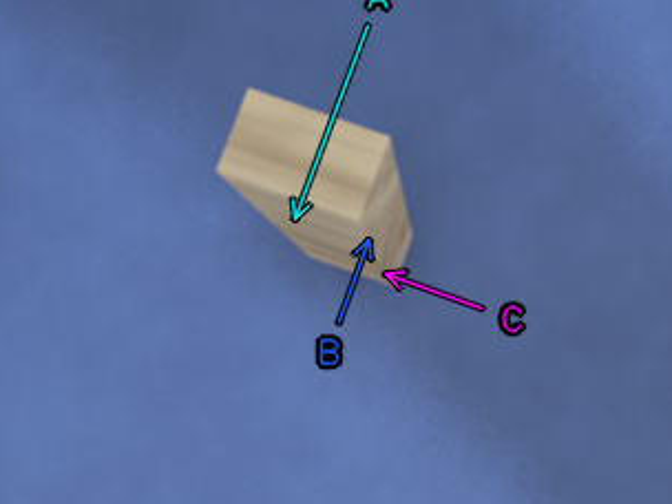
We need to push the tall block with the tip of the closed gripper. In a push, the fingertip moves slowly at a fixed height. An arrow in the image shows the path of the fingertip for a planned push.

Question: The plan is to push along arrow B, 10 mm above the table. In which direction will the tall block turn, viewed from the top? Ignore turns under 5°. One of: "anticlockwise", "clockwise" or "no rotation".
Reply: anticlockwise
